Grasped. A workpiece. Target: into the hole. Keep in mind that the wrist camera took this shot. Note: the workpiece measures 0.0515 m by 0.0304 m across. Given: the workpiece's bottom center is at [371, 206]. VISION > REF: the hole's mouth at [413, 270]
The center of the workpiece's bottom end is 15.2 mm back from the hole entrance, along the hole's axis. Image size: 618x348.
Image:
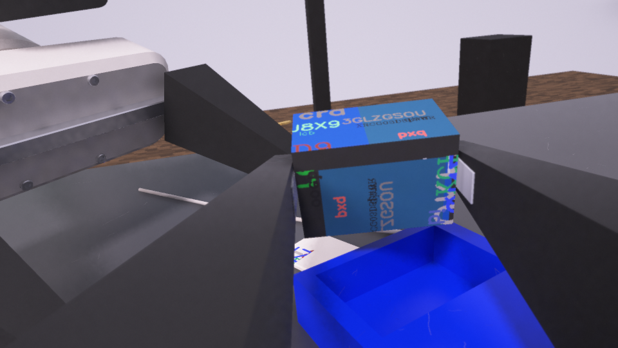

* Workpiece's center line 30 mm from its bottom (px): [368, 134]
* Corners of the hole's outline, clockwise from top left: [315, 275], [434, 225], [514, 265], [382, 337]
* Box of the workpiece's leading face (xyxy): [304, 178, 452, 239]
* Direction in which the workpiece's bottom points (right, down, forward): [0.11, 0.86, 0.50]
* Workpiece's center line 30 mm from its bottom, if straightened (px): [369, 129]
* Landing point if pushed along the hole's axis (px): [373, 241]
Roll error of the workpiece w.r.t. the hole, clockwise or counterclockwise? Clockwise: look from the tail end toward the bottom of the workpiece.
Clockwise
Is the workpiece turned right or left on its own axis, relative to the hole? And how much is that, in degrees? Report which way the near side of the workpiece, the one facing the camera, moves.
Left, 30°
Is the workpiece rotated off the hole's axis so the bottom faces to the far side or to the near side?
Far side
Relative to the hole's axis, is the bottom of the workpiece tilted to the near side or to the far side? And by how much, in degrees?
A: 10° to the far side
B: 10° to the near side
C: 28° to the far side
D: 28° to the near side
A
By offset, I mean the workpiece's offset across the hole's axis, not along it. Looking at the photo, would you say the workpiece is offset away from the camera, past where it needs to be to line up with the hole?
Yes
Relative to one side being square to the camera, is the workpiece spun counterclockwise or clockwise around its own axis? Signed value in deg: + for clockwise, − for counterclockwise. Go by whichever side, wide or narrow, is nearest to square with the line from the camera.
-7
